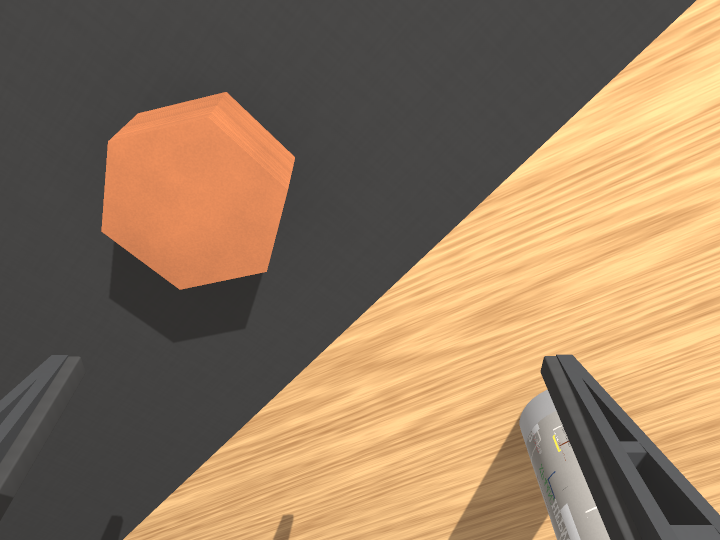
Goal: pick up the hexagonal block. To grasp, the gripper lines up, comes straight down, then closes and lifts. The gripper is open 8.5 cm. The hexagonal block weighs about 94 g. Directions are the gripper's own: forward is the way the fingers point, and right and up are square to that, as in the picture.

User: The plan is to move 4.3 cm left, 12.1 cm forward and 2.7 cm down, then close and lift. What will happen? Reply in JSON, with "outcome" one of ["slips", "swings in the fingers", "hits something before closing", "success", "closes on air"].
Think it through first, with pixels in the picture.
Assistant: Open fingertips: (113, 208) and (331, 209)
Their height above the table: 1.4 cm
Way in: clear.
The fingers overlap it by 1.7 cm from their tips.
Width at the pads: 6.3 cm
Once gripped, the pads press on it about 5° from head-on.
Weight: about 94 g
Center of mass: (202, 192), 0.8 cm horizontally from the middle of where it's gripped
The pads can hold that.
Answer: {"outcome": "success"}

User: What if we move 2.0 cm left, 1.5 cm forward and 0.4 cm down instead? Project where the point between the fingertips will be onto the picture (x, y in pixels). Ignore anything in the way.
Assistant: (226, 330)

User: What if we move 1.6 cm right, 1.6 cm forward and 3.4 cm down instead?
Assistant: (387, 427)
